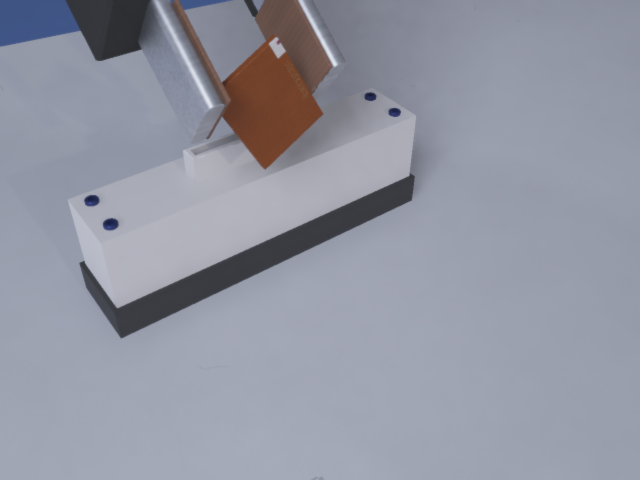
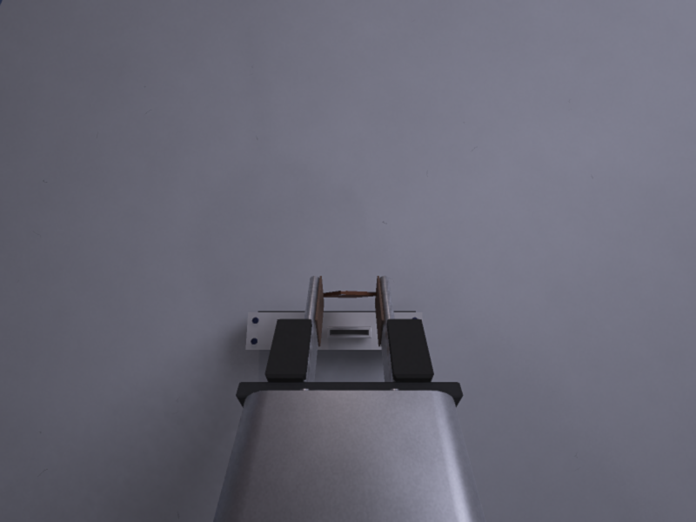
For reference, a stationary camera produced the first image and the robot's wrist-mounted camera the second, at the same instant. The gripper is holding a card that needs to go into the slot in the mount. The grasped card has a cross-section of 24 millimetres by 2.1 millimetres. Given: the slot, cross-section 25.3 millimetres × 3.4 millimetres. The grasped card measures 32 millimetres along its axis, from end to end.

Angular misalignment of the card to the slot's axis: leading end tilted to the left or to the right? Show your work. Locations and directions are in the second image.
Leading end at (334, 296)
30 mm back along its center line: (358, 293)
If it were straight, that would be at (332, 291)
The difference has a component of 26.8 px to the right
At about 1.86 px/mm, that's 26.8 / 1.86 = 14.4 mm
Its rear end leans asin(14.4 / 30) = 29° that way, so its leading end points to the left
=> left
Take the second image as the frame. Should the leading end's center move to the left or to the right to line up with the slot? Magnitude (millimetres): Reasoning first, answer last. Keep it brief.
Leading end at (334, 296), slot at (349, 332)
Gap along the axis ≈ 8.4 mm
Pushed straight in, it lands at (335, 296)
Its miss has a component of 14.0 px to the left
Scale that way ≈ 1.53 px/mm
Offset = 14.0 / 1.53 = 9.2 mm
=> 9.2 mm right
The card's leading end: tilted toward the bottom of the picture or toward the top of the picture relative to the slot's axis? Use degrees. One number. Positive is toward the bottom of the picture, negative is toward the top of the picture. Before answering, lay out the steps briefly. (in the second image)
Leading end at (334, 296)
30 mm back along its center line: (358, 293)
If it were straight, that would be at (332, 291)
The difference has a component of 1.0 px toward the bottom of the picture
At about 1.87 px/mm, that's 1.0 / 1.87 = 0.5 mm
Its rear end leans asin(0.5 / 30) = 1° that way, so its leading end points toward the top of the picture
=> -1
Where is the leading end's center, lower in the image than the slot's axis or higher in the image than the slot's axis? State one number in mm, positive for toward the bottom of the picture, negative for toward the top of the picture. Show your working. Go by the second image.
Leading end at (334, 296), slot at (349, 332)
Gap along the axis ≈ 8.4 mm
Pushed straight in, it lands at (335, 296)
Its miss has a component of 35.7 px toward the top of the picture
Scale that way ≈ 1.56 px/mm
Offset = 35.7 / 1.56 = 22.9 mm
=> -22.9
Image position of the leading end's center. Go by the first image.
(292, 140)
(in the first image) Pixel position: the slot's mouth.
(228, 139)
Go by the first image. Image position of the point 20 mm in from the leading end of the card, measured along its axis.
(262, 96)
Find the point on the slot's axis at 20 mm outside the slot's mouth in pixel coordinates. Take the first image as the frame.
(223, 82)
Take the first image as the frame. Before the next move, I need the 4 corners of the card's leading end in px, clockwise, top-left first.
(261, 167), (319, 111), (323, 114), (265, 170)
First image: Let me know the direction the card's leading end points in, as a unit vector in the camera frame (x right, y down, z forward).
[0.39, 0.49, 0.78]
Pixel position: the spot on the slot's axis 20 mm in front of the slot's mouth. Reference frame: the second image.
(349, 334)
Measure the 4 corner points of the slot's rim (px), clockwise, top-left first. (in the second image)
(329, 329), (368, 329), (369, 335), (329, 335)
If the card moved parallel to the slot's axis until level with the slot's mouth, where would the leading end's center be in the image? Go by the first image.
(293, 164)
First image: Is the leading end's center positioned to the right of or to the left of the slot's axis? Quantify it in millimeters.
19.7 mm right
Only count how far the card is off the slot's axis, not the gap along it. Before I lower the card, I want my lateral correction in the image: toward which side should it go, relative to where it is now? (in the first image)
The left.
